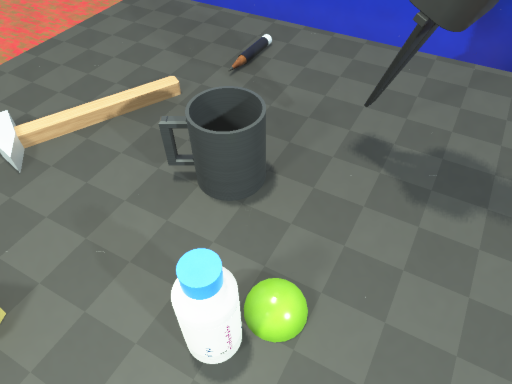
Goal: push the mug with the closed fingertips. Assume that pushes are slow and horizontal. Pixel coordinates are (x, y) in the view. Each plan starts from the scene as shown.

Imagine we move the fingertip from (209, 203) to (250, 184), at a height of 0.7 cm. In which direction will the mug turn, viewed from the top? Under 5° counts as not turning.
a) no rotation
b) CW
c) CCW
c

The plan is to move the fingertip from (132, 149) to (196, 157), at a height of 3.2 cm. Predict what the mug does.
It slides, and turns counterclockwise by about 10° (seen from above).

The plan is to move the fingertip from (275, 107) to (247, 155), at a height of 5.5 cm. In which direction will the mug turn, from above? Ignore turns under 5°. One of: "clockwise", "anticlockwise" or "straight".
clockwise
